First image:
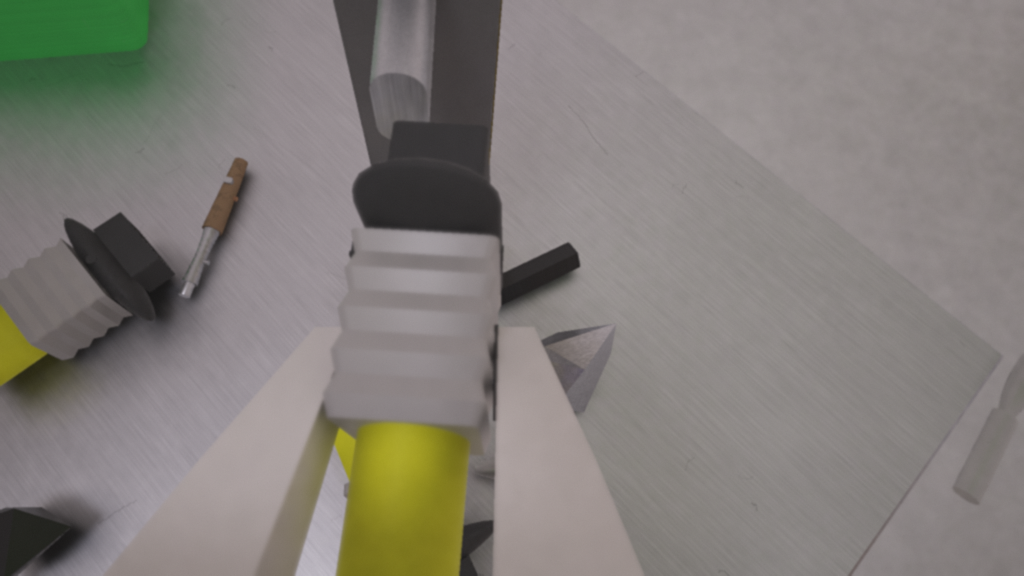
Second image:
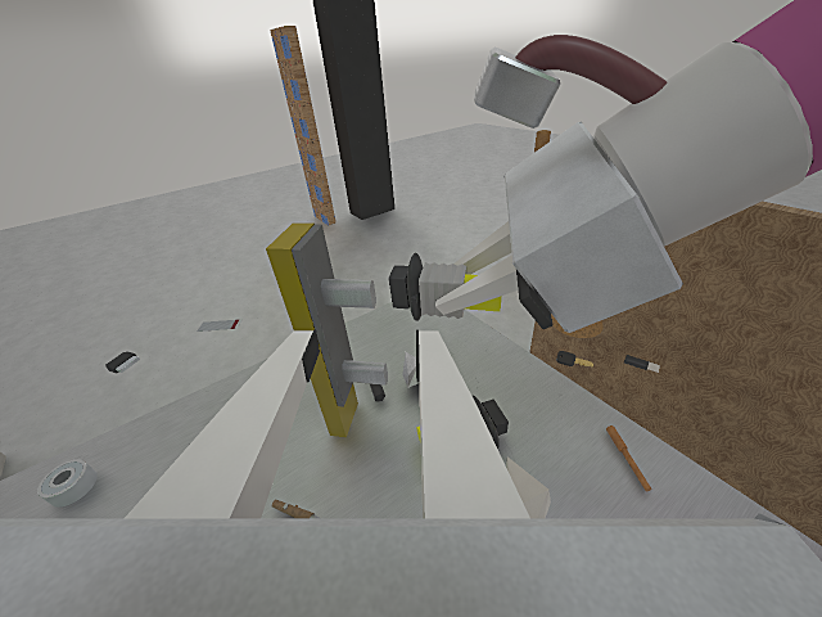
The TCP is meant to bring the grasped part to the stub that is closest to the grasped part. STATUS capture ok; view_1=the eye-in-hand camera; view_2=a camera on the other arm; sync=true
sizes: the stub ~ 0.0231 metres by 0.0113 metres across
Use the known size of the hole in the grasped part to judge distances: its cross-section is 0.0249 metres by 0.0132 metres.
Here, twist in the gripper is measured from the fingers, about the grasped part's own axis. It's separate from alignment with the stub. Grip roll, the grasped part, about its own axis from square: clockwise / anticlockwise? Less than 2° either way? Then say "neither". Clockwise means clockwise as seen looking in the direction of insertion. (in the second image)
neither

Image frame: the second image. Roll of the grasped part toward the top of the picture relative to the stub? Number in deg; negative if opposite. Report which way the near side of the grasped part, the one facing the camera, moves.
-4

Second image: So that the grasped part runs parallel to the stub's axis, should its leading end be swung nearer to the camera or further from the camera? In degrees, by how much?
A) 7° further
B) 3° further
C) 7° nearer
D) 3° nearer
D

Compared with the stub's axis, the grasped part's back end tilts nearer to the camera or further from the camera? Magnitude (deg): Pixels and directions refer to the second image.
Nearer, 3°

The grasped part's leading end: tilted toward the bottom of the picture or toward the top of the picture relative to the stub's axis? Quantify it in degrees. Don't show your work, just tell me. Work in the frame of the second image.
Up, 2°

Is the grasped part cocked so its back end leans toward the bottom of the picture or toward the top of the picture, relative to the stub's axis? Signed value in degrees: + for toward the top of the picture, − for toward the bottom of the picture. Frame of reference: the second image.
-2

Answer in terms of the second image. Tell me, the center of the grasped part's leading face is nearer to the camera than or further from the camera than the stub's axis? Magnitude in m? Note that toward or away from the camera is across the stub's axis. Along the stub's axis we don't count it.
Further, 0.008 m

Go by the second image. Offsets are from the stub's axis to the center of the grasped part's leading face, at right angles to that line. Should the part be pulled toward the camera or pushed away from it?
pulled
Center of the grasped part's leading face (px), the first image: (446, 166)
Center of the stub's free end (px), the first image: (400, 110)
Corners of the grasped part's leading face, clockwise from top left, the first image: (392, 119), (488, 124), (491, 204), (413, 200)
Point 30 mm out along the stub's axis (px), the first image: (390, 239)
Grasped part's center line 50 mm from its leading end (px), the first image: (417, 414)
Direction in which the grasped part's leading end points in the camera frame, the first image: [0.06, -0.92, 0.38]
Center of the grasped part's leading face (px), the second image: (393, 286)
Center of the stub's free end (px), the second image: (373, 294)
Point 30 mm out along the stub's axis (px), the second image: (412, 295)
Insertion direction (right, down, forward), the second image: [-0.98, -0.04, 0.17]
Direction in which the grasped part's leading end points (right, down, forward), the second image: [-0.97, -0.08, 0.22]
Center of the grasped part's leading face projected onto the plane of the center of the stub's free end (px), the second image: (376, 286)
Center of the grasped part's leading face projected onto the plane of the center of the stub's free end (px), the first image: (449, 109)
